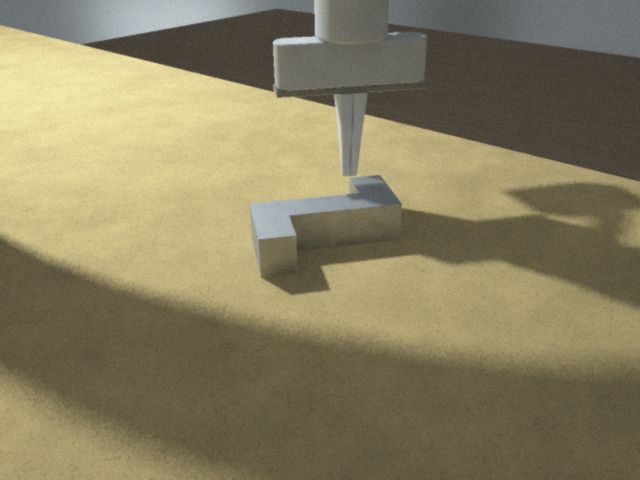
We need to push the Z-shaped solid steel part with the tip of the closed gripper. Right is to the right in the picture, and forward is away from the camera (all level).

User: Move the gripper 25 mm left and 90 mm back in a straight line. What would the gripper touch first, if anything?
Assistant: The Z-shaped solid steel part
